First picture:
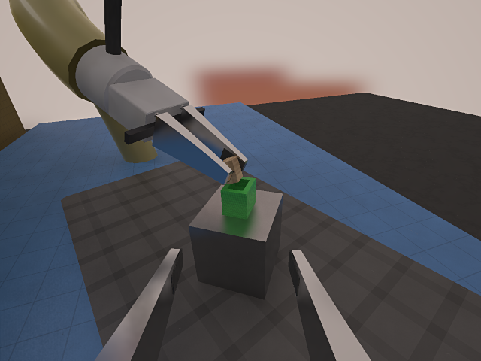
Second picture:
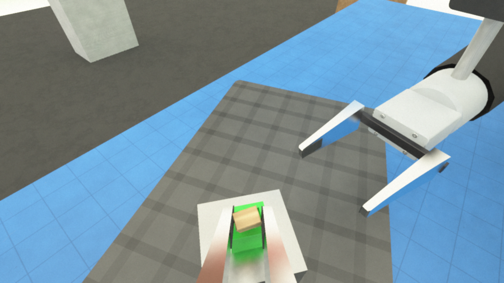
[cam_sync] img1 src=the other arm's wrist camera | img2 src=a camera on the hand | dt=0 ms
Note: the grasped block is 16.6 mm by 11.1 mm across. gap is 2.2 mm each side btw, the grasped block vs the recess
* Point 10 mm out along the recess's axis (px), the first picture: (238, 174)
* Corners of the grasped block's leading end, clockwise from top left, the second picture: (236, 218), (256, 211), (261, 224), (240, 231)
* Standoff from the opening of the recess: 3 mm
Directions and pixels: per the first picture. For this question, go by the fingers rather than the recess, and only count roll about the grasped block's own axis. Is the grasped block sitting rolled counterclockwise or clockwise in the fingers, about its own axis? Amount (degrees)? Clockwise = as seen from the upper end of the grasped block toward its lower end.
18.5 degrees counterclockwise
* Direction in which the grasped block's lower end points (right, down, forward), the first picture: [0.26, 0.93, 0.24]
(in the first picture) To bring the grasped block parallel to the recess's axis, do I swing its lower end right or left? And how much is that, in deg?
12.9 degrees left
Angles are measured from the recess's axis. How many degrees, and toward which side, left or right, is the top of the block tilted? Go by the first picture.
12.9 degrees, left
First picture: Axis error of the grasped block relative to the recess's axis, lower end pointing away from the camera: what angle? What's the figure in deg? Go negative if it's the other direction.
-14.6
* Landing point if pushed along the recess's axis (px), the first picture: (235, 183)
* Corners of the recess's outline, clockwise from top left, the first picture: (234, 177), (249, 179), (242, 190), (227, 188)
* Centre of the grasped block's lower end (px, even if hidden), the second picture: (248, 221)
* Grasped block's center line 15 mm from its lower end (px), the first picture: (230, 165)
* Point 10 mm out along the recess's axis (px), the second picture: (247, 213)
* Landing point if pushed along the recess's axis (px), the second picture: (248, 223)
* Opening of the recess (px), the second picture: (247, 219)
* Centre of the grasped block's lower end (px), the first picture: (235, 180)
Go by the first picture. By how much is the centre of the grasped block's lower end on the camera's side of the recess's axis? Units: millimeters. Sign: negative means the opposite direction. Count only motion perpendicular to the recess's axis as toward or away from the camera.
-1
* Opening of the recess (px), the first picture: (238, 184)
